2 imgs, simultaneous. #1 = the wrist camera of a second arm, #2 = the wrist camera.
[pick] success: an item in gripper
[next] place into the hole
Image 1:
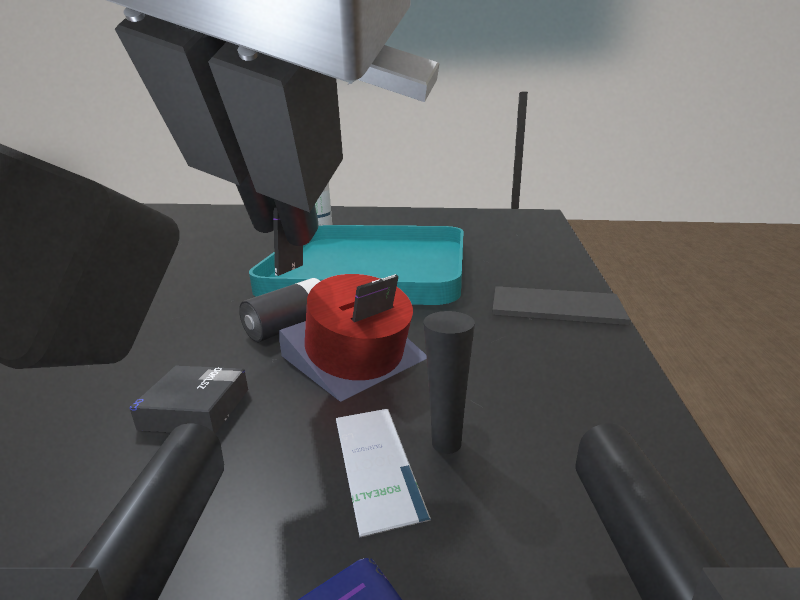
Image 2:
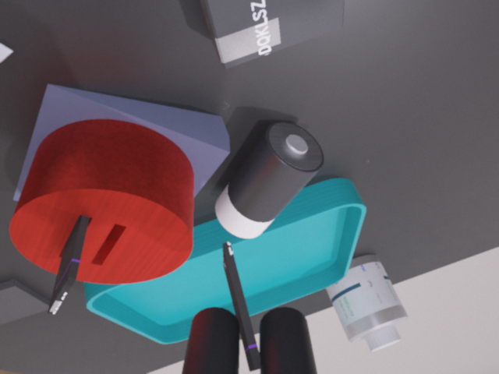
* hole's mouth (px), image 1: (361, 301)
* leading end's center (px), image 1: (289, 270)
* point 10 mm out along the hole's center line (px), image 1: (363, 285)
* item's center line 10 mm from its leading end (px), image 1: (289, 250)
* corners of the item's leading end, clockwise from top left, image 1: (275, 275), (299, 265), (303, 265), (278, 276)
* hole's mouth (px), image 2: (107, 246)
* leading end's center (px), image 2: (226, 254)
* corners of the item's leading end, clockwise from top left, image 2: (222, 243), (230, 241), (229, 263), (223, 265)
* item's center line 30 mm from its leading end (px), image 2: (253, 362)
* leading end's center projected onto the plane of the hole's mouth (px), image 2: (225, 226)
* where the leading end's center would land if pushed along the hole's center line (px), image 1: (289, 286)
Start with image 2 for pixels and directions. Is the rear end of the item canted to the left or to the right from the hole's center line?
right
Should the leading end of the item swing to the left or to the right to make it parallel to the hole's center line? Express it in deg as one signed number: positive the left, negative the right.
-14
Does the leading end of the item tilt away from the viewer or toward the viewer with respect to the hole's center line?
toward
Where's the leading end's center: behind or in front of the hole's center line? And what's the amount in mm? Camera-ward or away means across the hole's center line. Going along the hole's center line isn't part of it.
in front, 13.8 mm
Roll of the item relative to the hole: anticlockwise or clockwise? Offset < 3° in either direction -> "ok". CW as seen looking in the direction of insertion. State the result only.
anticlockwise
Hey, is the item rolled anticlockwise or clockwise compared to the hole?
anticlockwise
